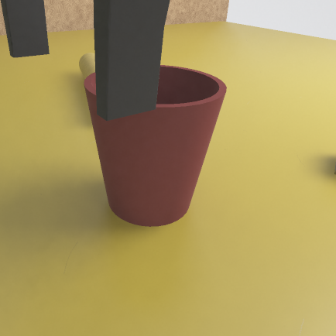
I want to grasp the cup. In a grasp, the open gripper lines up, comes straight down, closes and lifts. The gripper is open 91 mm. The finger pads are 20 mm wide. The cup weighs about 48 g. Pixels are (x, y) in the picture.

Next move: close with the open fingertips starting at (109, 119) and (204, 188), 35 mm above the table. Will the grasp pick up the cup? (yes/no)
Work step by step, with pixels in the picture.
Way in: clear.
The fingers overlap it by 38 mm from their tips.
Width at the pads: 67 mm
Once gripped, the pads press on it about 5° from head-on.
Weight: about 48 g
Center of mass: (151, 149), 2 mm horizontally from the middle of where it's gripped
The pads can hold that.
Answer: yes
